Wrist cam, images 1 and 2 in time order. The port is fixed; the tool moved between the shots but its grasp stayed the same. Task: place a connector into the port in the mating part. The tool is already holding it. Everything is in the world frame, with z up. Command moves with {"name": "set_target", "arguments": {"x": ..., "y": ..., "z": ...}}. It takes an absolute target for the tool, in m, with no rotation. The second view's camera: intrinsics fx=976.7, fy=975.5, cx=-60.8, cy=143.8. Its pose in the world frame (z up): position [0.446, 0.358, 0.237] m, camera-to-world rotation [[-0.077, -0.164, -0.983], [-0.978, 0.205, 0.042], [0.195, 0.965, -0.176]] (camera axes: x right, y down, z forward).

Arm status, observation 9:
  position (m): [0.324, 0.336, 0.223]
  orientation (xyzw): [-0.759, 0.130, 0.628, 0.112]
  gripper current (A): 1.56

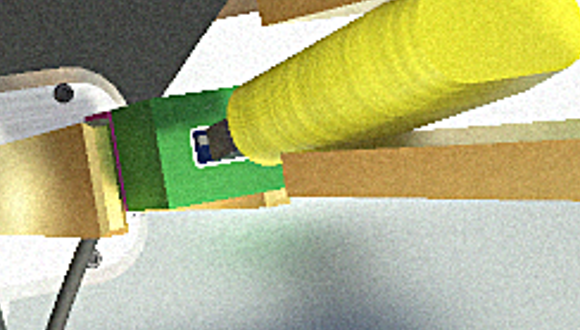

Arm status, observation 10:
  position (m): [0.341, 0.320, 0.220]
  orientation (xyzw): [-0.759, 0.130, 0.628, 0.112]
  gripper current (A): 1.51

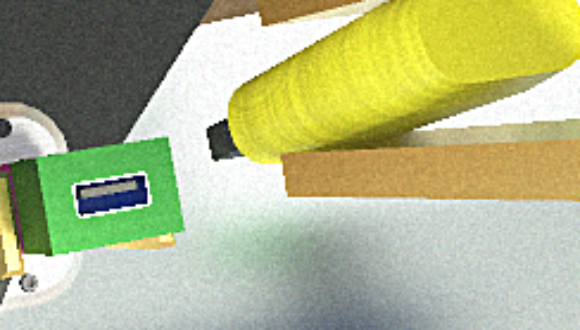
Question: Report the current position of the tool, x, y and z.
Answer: [0.341, 0.320, 0.220]

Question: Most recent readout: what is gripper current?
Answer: 1.51 A

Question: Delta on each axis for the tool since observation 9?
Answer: [0.017, -0.016, -0.003]
